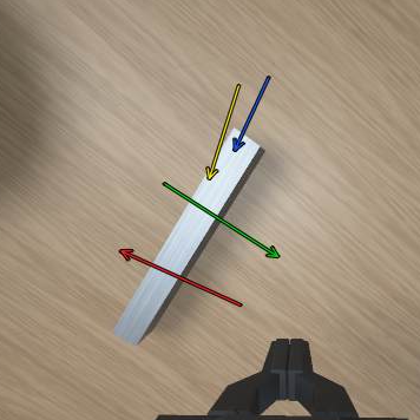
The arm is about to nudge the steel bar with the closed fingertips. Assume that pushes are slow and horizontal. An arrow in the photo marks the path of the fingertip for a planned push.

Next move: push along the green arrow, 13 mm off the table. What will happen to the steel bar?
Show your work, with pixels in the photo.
The push goes from (164, 183) to (277, 256).
In the photo, it goes mostly right.
The center of mass is at (188, 242).
The push's line passes above the center of mass.
Pushing right, above the center of mass, turns it clockwise.
Answer: It slides, and turns clockwise by about 50° (seen from above).
